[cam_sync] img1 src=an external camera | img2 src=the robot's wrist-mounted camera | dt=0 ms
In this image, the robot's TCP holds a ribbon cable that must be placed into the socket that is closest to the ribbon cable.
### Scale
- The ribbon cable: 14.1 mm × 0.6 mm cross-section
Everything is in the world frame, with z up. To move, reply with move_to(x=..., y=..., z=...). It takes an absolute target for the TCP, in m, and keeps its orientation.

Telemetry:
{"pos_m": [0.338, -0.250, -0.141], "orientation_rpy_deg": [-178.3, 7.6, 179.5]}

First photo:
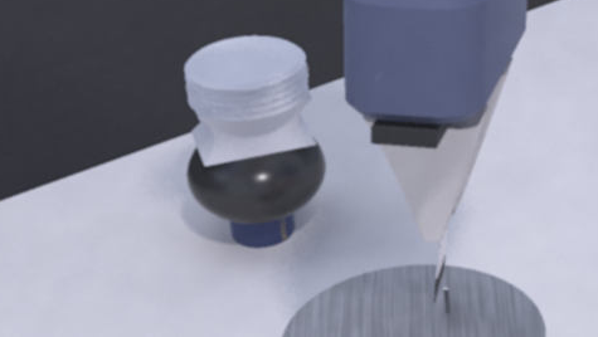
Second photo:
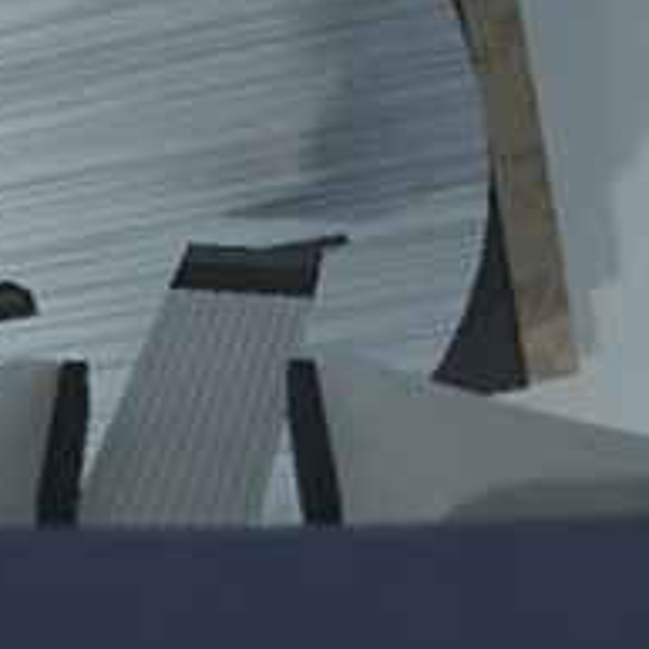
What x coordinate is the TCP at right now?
0.338 m

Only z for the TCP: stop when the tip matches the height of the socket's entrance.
move_to(x=0.338, y=-0.250, z=-0.146)
